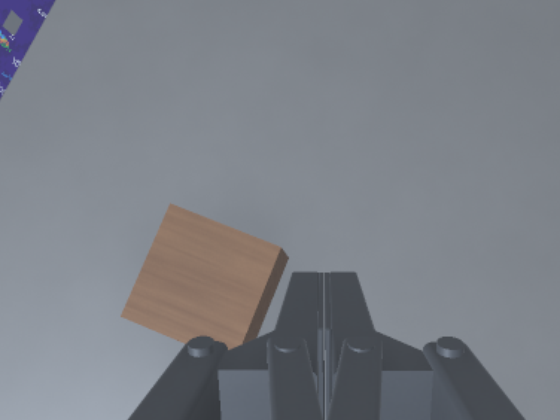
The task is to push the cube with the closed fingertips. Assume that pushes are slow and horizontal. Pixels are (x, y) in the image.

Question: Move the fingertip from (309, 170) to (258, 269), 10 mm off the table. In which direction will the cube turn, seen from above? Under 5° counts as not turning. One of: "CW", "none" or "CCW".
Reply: CW
